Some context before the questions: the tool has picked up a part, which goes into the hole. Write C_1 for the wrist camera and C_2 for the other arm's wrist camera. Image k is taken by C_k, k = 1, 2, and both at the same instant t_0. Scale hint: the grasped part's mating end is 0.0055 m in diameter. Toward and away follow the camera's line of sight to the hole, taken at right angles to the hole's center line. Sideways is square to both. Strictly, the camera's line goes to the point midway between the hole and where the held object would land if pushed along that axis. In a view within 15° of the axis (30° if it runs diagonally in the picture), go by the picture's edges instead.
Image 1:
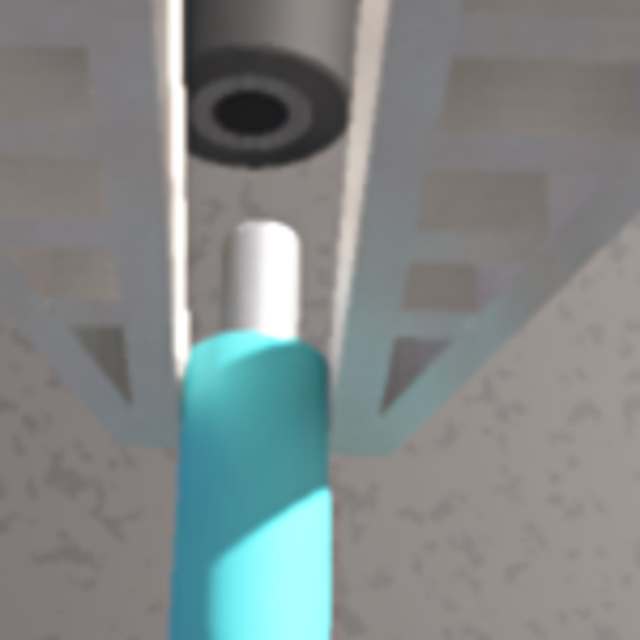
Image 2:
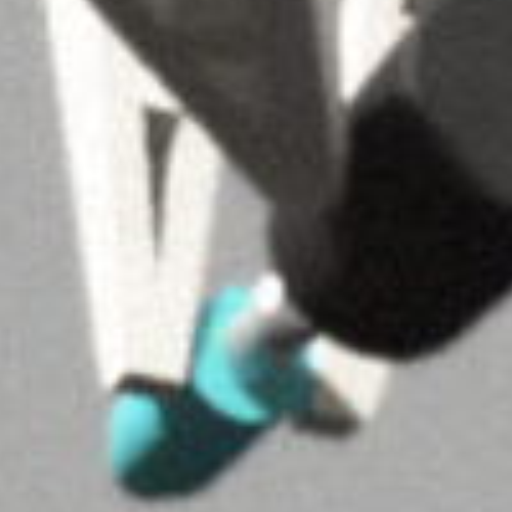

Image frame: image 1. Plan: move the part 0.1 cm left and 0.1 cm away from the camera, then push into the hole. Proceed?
Yes. It's already straight, so go ahead.
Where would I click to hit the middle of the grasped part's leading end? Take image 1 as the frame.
(261,236)
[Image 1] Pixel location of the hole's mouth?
(250,113)
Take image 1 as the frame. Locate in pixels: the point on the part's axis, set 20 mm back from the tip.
(252,486)
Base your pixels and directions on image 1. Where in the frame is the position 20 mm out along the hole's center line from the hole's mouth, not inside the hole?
(241,339)
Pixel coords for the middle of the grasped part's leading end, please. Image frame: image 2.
(301,301)
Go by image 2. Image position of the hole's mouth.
(377,250)
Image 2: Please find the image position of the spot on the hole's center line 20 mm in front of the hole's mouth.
(276,353)
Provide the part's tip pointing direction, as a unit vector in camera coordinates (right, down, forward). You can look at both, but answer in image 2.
[0.36, -0.47, -0.81]
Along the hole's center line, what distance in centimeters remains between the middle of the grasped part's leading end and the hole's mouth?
1.2 cm
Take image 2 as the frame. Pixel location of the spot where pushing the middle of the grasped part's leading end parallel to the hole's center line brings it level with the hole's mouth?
(361,238)
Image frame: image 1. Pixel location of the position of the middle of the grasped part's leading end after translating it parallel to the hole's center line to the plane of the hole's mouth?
(266,109)
